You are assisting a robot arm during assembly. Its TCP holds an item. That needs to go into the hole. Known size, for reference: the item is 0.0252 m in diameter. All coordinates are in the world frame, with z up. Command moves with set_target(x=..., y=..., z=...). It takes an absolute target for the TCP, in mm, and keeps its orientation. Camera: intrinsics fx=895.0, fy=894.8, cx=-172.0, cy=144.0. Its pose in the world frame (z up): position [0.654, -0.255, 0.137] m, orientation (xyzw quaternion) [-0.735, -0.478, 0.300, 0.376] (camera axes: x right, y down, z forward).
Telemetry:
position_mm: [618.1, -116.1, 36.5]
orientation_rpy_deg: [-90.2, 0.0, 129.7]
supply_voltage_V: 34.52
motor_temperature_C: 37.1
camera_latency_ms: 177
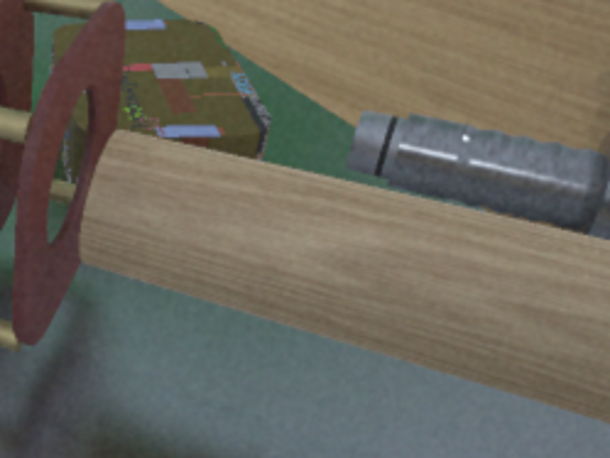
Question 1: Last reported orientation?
[-90.2, 0.0, 129.7]
